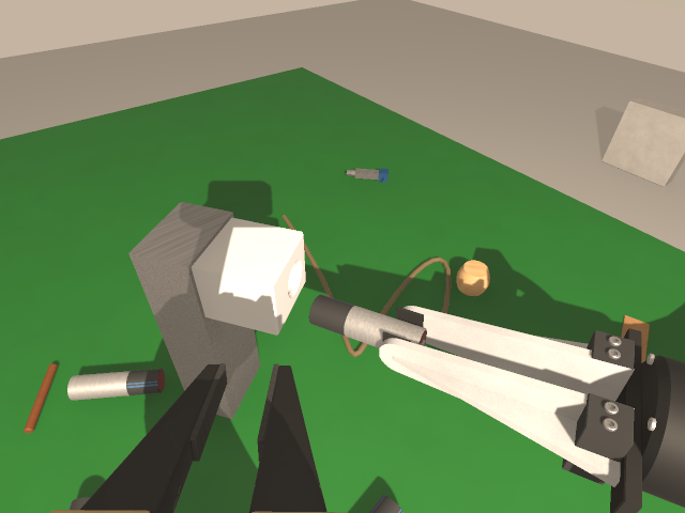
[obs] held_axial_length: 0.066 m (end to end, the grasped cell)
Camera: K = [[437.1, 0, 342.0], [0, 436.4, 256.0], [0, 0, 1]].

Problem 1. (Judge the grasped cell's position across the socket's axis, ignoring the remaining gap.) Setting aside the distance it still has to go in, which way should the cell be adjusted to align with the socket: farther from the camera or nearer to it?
Nearer

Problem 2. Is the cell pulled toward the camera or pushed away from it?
pushed

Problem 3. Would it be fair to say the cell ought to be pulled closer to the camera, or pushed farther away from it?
pulled

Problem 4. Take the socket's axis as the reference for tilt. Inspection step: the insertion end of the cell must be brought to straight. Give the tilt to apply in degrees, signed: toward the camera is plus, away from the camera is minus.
10.9°

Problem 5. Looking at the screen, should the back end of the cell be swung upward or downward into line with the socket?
upward

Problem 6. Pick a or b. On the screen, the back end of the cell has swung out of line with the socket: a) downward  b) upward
a

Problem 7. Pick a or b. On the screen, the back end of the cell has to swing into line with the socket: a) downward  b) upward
b

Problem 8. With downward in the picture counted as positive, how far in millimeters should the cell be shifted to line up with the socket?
-14.6 mm
